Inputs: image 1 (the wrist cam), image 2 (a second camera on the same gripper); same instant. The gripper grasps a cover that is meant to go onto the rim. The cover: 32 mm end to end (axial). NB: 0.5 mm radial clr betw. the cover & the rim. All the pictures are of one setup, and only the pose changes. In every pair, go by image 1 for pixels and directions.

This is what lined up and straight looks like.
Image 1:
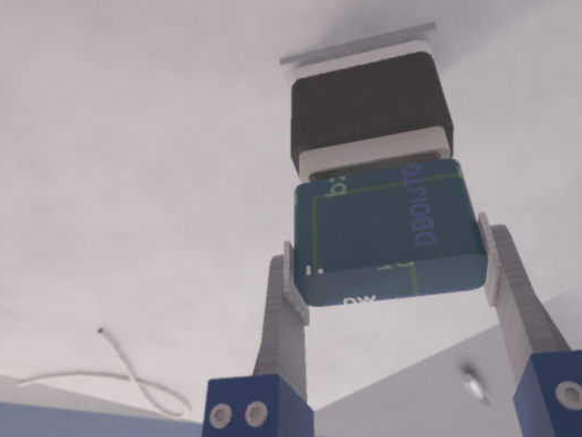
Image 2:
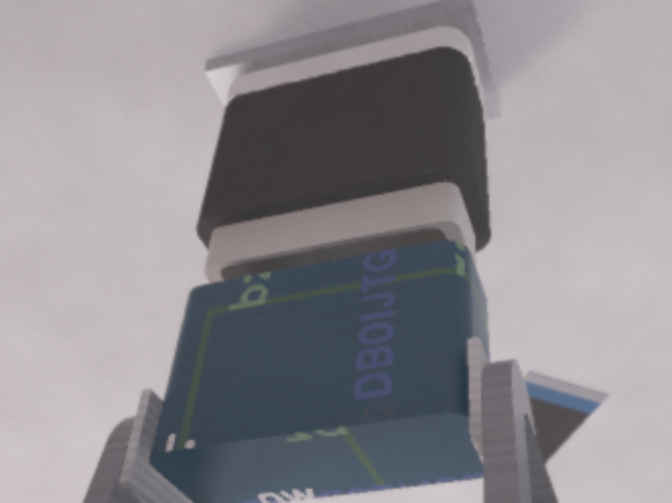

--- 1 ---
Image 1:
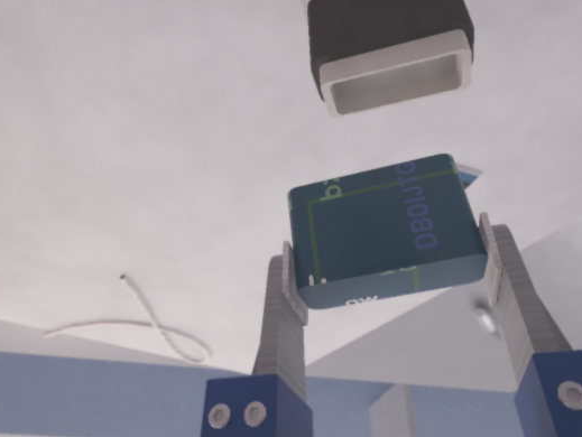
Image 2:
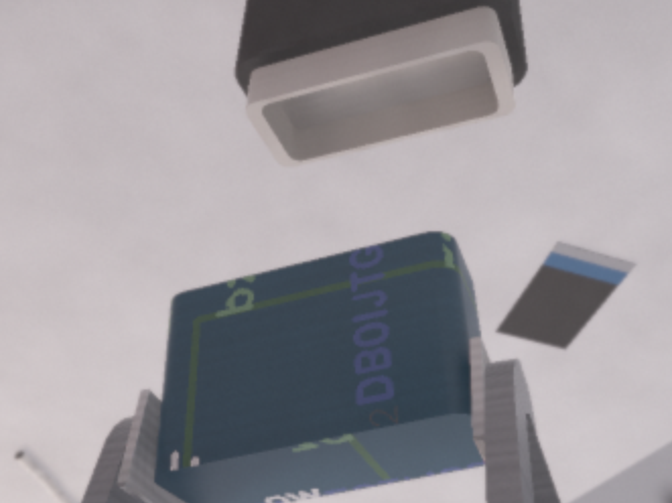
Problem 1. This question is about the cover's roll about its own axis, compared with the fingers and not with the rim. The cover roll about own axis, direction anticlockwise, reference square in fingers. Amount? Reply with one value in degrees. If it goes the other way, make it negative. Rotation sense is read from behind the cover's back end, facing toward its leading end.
0
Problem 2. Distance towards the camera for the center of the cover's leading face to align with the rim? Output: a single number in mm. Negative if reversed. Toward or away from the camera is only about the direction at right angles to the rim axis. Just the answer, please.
9.8
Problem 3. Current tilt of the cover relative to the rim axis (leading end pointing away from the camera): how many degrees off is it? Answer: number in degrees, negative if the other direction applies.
-2
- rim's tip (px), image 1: (395, 86)

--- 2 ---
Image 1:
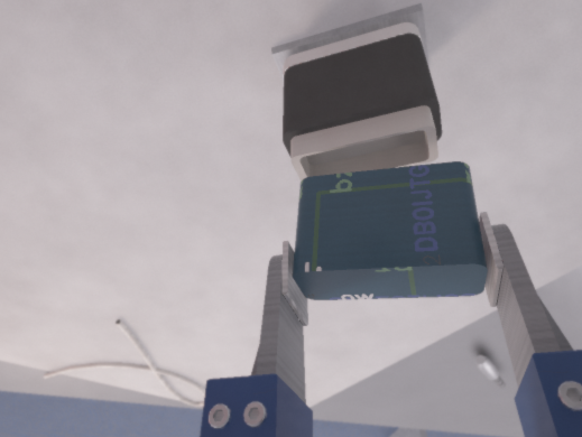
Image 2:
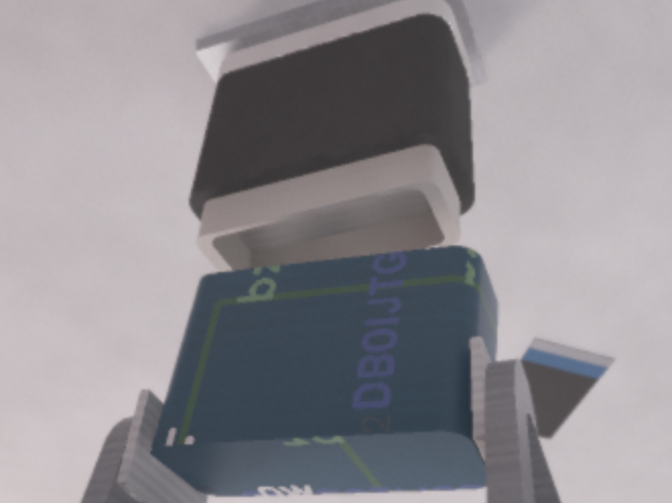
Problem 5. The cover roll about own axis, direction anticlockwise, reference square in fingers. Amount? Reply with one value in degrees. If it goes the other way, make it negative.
0
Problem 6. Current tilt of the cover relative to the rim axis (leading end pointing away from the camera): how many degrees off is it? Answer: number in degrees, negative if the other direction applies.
-2
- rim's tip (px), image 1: (364, 158)

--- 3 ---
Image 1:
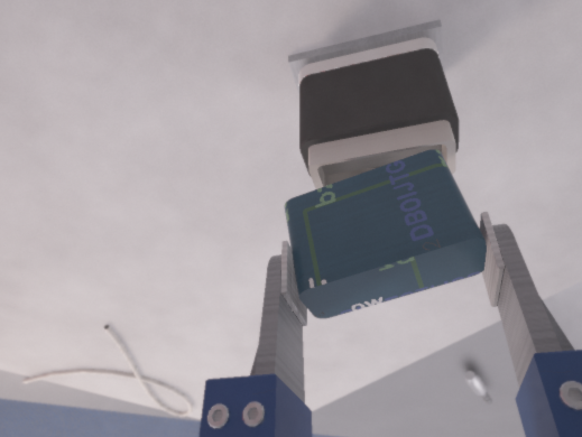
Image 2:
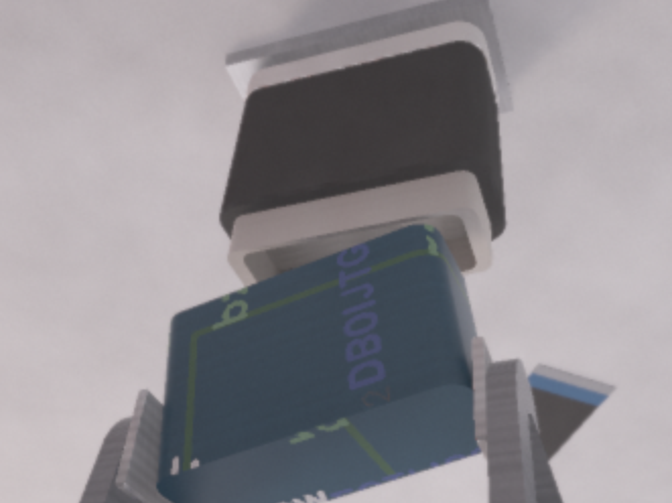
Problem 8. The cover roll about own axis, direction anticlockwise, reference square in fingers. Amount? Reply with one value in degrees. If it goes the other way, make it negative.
5
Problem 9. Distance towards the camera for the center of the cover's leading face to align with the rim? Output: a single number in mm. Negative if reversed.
-2.0
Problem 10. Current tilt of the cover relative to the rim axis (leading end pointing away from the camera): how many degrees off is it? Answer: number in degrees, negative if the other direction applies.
0
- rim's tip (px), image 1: (382, 170)

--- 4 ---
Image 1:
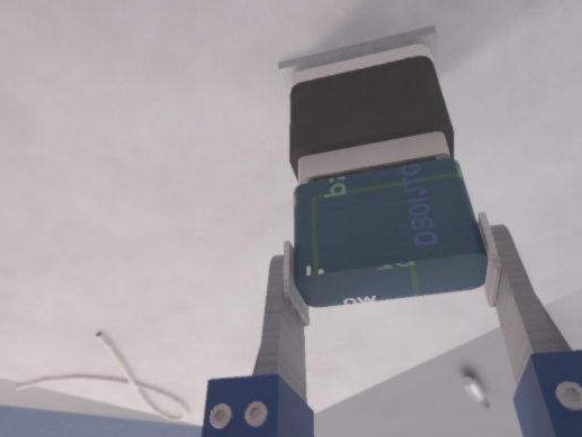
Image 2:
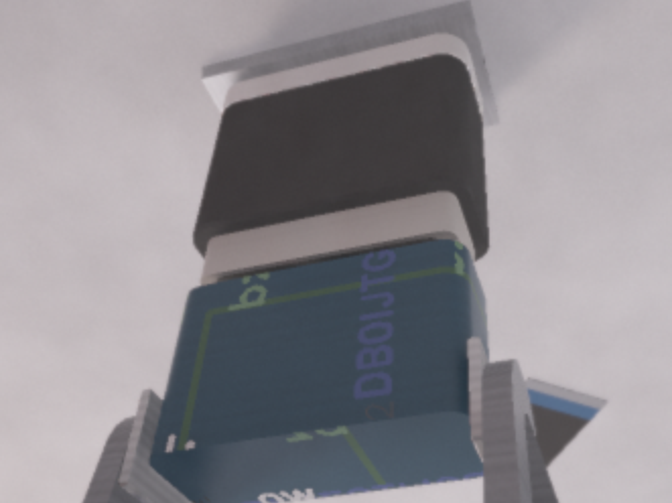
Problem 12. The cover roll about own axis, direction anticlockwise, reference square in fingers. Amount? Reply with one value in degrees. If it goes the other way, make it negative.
0
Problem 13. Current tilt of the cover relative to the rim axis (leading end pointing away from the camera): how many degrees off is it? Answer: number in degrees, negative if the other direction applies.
0
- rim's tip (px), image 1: (374, 183)

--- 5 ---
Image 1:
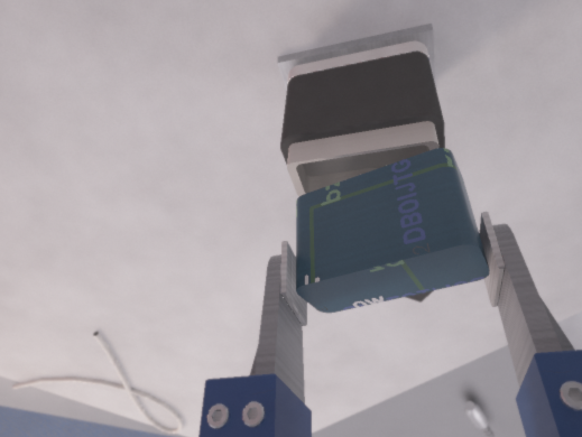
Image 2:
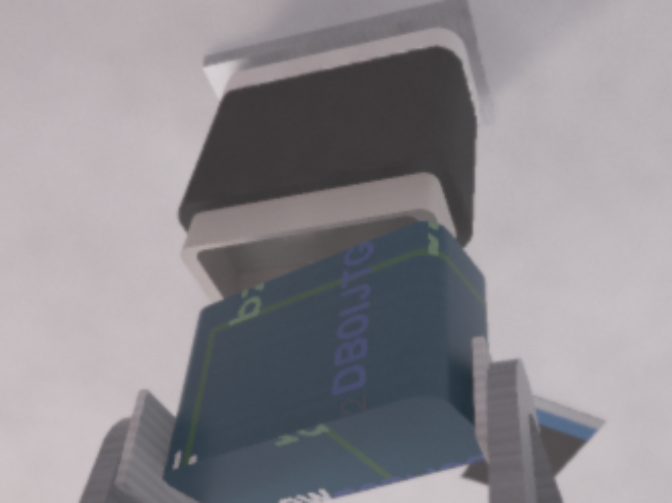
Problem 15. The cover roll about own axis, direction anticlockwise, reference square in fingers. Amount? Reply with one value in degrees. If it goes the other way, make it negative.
14
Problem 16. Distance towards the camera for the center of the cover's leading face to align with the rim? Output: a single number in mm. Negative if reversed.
3.5
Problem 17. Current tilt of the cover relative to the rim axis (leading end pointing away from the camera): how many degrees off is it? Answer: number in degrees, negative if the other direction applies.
-4
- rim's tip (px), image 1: (363, 171)
